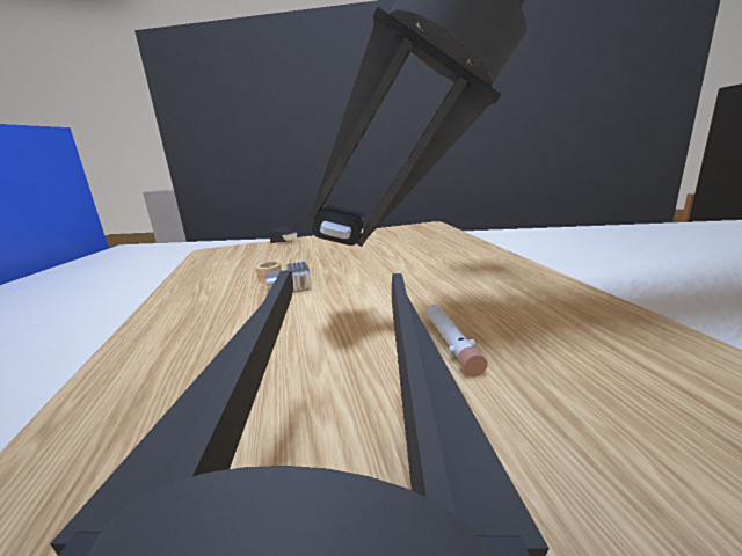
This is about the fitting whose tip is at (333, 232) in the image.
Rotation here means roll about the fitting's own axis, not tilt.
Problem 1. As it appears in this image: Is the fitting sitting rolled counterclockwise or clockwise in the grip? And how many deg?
counterclockwise, 17.8°
